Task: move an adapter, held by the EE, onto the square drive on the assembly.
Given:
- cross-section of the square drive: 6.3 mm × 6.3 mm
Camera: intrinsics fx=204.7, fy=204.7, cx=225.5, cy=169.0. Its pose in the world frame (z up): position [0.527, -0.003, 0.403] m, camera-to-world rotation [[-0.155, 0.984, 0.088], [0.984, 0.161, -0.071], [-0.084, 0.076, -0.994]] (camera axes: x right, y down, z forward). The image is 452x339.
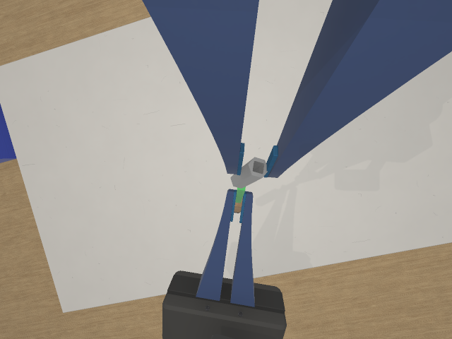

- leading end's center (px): (238, 180)
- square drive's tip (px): (241, 186)
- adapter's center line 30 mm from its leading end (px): (255, 169)
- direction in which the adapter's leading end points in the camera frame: [-0.28, 0.26, 0.92]

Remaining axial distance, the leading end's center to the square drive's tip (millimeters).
Unclear from nearly end-on: roughly 0 to 17 mm. A side view would help.
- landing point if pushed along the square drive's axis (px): (238, 183)

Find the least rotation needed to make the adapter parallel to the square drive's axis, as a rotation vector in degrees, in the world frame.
[16, 2, 7]

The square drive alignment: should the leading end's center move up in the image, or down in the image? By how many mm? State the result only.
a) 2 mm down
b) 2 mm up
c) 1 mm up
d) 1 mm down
a

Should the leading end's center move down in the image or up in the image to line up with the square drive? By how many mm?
down, 2 mm

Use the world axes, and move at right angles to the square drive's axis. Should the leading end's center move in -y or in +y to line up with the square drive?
+y

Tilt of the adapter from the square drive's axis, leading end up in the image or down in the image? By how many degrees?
up, 1 degree

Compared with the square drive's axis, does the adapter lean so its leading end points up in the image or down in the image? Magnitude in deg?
up, 1 degree

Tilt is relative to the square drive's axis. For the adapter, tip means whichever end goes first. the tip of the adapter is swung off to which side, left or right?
left
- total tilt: 17 degrees
